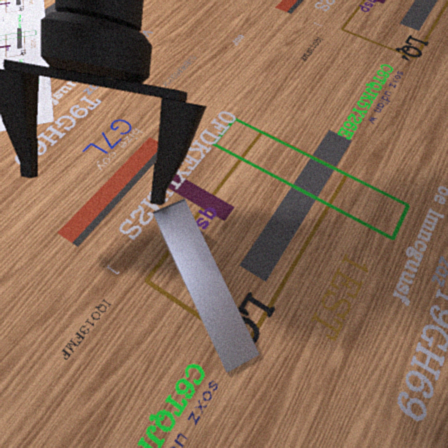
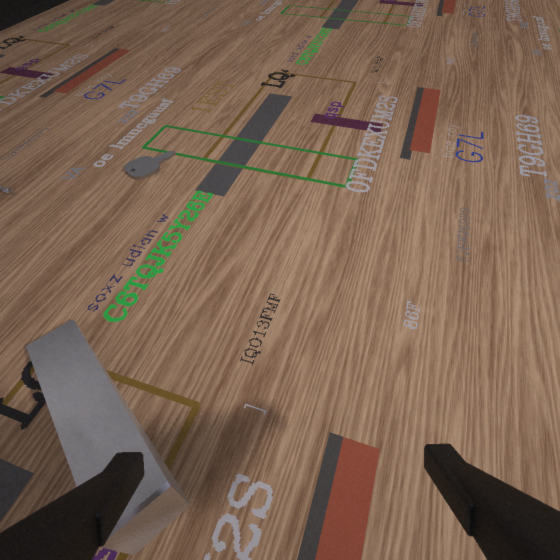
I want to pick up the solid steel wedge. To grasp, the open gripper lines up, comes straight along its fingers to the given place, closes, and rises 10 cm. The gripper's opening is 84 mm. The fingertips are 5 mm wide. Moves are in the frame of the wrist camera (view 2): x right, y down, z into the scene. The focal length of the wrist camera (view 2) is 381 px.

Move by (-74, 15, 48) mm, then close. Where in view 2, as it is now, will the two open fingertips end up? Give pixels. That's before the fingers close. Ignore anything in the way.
(11, 445) and (208, 439)

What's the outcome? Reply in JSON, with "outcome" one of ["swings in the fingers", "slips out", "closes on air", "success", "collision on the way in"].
{"outcome": "success"}
